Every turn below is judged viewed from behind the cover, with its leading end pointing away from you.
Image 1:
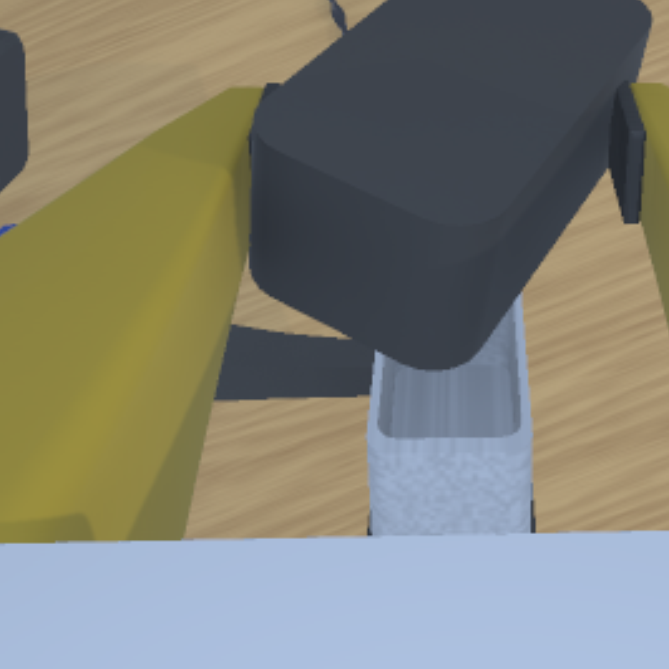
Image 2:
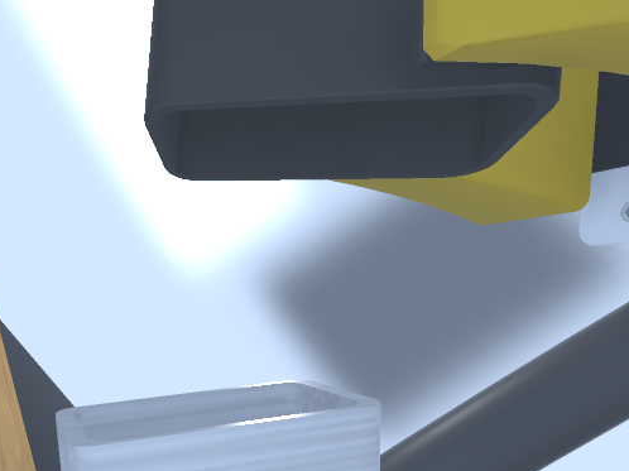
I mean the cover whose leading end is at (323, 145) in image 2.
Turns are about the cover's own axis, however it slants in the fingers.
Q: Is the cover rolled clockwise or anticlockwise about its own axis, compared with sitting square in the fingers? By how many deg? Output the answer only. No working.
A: 29 degrees clockwise
